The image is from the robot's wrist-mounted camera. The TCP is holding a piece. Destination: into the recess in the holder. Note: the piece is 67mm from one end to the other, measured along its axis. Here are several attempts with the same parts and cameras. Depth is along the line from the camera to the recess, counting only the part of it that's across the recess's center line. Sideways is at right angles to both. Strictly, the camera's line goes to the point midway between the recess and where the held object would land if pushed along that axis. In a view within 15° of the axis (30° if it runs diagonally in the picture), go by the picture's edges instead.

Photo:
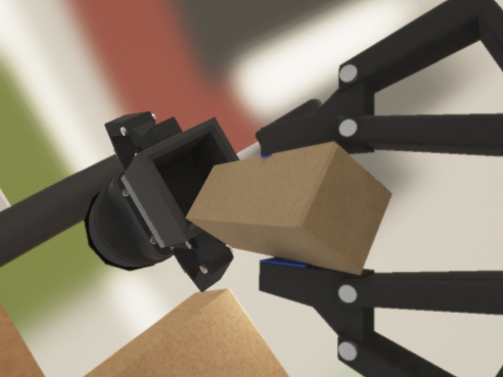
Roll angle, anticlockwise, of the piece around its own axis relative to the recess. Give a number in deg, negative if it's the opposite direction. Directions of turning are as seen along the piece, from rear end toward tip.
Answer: +31
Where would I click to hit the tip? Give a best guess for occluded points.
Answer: [222, 207]

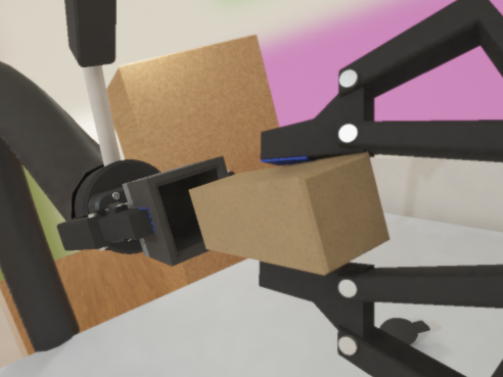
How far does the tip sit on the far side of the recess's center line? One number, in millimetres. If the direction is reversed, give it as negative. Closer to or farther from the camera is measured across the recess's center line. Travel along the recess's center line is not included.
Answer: +1.4
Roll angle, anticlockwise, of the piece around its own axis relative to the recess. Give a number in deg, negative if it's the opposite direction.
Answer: 0
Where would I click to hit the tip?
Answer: [222, 209]

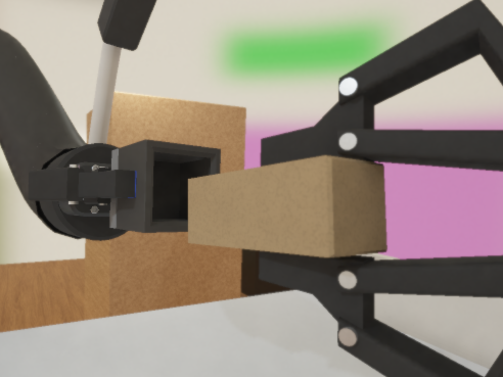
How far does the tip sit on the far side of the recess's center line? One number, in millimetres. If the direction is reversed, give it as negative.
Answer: -0.6
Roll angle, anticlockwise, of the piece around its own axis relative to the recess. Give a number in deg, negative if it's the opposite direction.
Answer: 0
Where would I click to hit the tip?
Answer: [212, 211]

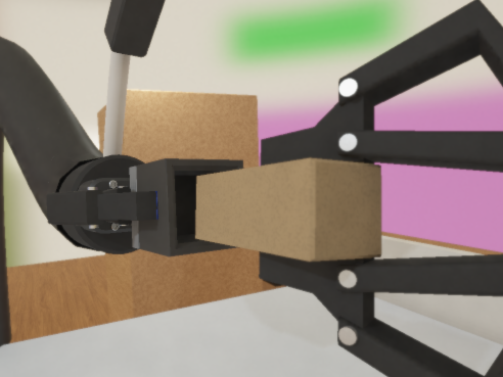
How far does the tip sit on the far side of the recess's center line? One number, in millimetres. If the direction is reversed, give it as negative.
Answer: +0.1
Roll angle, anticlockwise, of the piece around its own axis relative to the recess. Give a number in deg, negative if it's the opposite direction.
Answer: -4
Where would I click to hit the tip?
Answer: [222, 207]

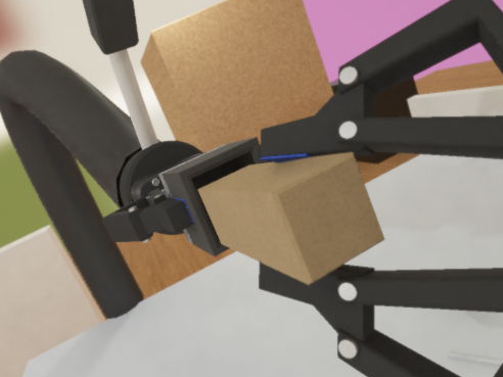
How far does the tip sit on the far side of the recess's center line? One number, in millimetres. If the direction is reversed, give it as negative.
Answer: -4.2
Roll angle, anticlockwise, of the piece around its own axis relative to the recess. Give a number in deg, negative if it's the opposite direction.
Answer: 0
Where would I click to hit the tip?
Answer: [234, 204]

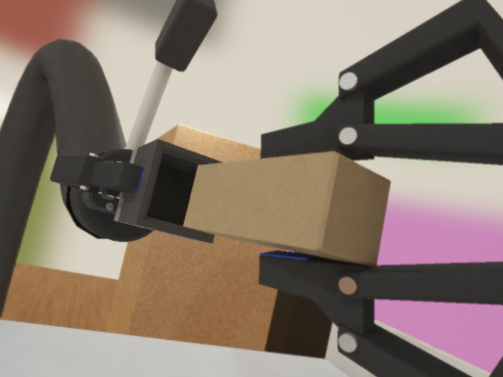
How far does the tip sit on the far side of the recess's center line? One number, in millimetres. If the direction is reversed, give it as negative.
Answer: +1.2
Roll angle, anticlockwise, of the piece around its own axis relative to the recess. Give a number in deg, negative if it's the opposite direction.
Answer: 0
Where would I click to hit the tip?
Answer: [214, 203]

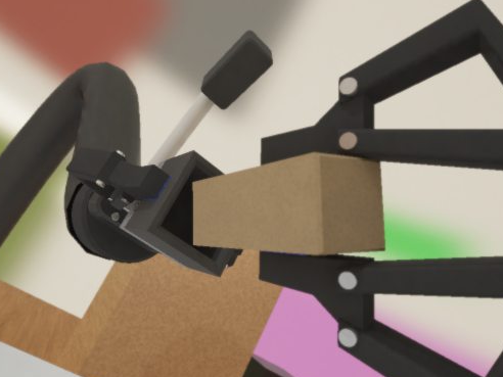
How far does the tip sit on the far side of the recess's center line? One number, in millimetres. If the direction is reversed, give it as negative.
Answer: -0.1
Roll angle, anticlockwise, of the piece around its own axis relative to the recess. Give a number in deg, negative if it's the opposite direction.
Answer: +31
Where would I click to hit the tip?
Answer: [218, 213]

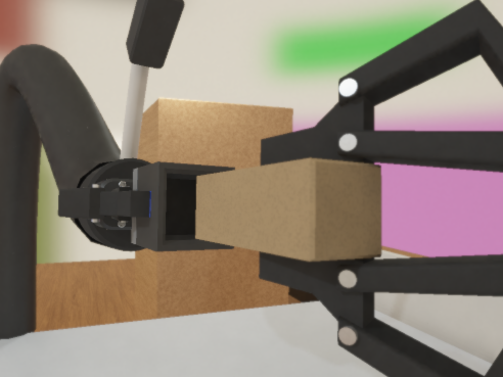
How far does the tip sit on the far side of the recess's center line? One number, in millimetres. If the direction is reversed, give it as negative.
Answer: 0.0
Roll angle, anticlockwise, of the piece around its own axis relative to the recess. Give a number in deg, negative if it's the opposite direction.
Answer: 0
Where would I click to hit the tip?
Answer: [222, 207]
